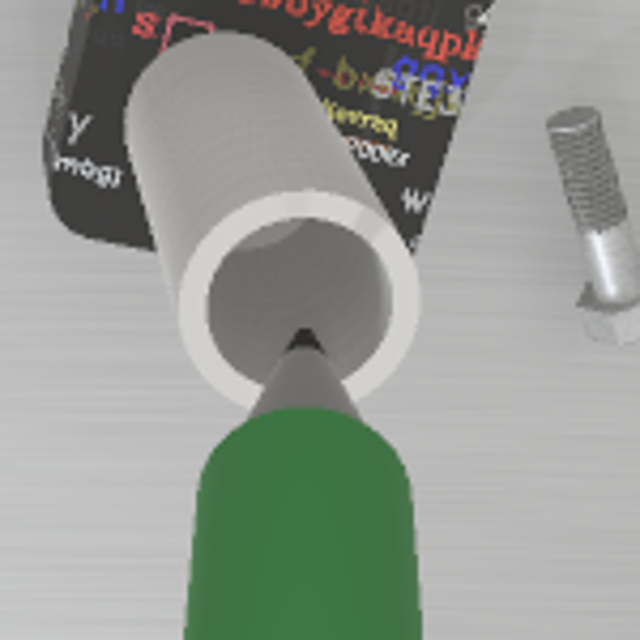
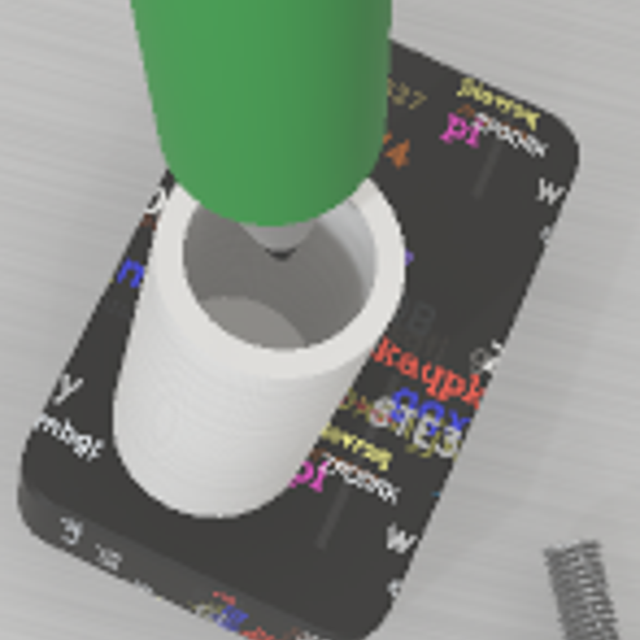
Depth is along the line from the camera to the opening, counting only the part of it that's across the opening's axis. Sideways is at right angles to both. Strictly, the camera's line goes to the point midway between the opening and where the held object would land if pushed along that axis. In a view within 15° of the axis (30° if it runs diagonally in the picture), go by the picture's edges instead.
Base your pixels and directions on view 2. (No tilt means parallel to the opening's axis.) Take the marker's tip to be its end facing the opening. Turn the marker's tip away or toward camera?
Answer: toward

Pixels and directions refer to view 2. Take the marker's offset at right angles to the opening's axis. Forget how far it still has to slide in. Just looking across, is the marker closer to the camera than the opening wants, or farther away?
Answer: closer

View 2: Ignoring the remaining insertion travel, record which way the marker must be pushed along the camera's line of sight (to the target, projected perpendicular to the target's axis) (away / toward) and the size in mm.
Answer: Away, 1 mm

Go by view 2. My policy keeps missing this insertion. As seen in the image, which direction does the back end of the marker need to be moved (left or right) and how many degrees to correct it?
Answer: Right, 8.3 degrees

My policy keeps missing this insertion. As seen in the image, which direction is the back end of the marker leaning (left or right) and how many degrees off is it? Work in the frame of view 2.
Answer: Left, 8.3 degrees
